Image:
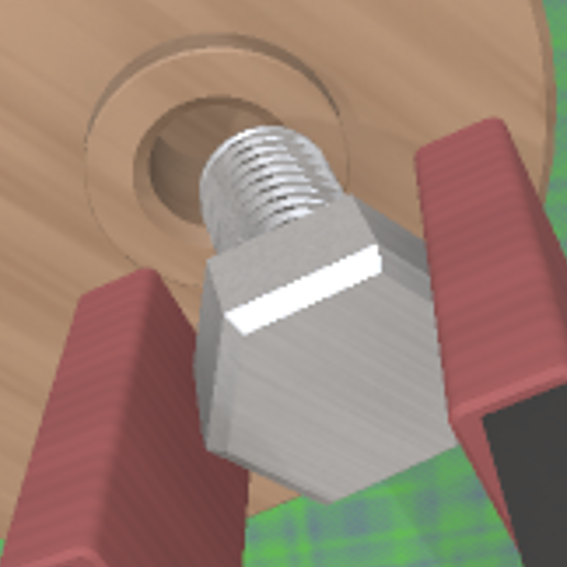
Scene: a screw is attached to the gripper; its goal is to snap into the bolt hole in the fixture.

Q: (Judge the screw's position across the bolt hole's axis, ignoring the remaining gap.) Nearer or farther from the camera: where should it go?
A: farther

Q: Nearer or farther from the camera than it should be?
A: nearer

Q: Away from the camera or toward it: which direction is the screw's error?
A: Toward the camera.

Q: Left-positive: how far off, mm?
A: -5.4 mm

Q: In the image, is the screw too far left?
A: No

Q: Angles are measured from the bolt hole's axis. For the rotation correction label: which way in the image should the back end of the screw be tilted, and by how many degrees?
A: Left, 6.8°

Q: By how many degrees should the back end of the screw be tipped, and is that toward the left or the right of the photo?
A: 6.8°, toward the left.
